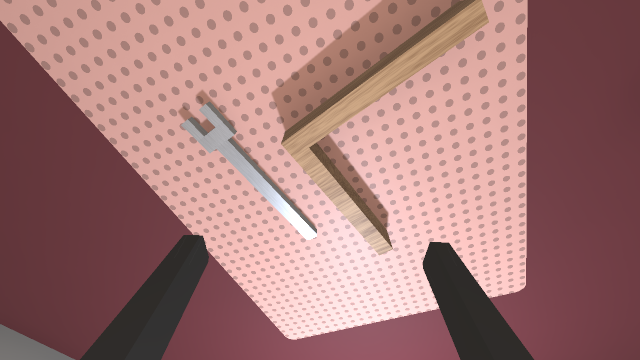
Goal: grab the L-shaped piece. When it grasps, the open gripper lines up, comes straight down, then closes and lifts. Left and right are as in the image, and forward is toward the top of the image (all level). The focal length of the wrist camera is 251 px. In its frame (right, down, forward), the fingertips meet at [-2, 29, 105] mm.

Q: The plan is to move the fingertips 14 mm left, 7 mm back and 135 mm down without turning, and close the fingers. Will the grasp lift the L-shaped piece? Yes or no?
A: Yes

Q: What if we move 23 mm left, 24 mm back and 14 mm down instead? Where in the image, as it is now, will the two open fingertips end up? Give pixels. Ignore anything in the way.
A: [184, 259] and [362, 264]

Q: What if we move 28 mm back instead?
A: [220, 288] and [414, 293]
